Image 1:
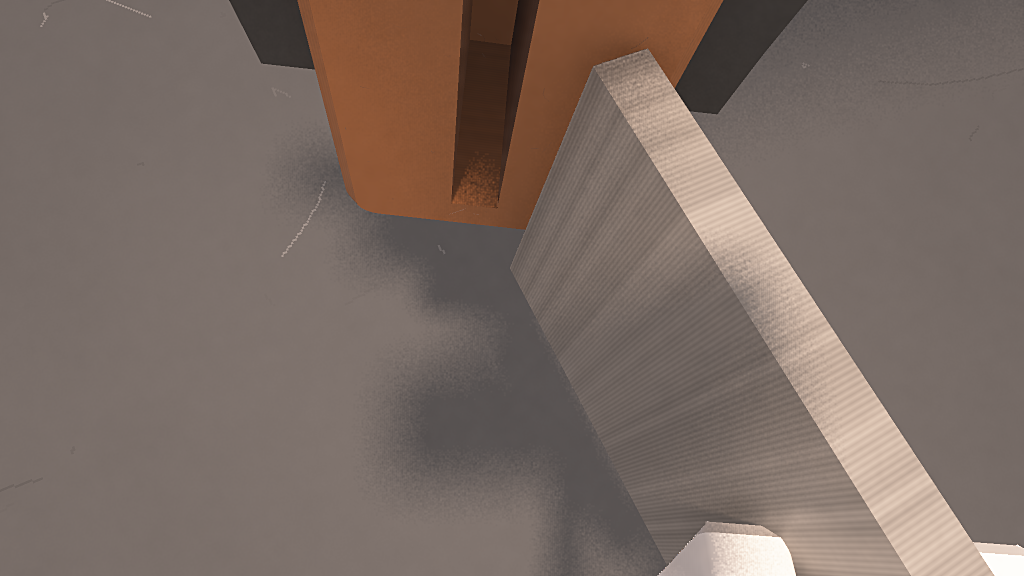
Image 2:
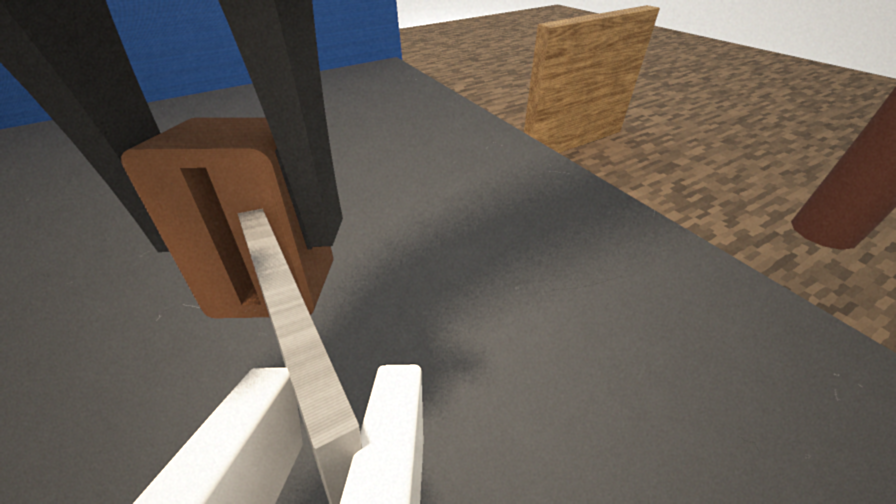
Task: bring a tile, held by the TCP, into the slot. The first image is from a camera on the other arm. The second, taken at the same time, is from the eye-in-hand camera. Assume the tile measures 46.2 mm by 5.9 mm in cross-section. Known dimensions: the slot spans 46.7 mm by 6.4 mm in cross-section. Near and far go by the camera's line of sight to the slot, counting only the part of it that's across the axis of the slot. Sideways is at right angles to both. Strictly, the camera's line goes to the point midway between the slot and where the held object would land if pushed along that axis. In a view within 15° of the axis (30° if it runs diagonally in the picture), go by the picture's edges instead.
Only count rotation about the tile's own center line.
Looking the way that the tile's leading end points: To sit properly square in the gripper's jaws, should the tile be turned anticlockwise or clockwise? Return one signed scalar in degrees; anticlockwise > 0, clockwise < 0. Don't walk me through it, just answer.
3
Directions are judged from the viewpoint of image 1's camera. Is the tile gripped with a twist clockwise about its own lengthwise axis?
yes
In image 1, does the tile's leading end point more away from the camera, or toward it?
away
